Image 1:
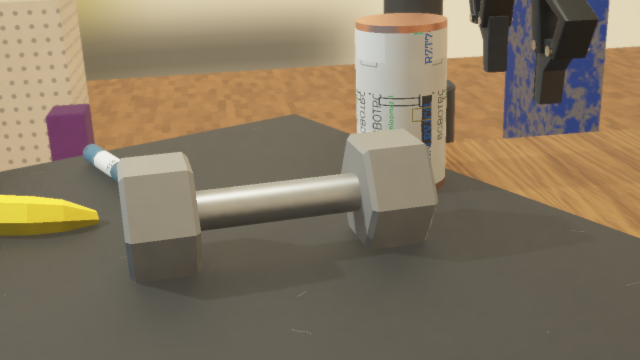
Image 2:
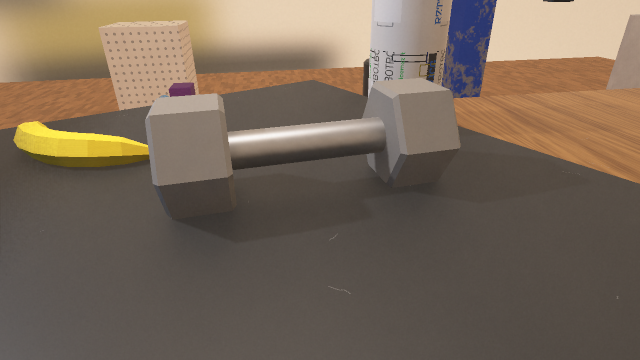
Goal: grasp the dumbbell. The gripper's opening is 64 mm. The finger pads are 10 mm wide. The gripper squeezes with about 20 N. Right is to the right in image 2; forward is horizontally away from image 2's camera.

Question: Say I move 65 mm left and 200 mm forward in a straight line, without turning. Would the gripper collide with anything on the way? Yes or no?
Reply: Yes
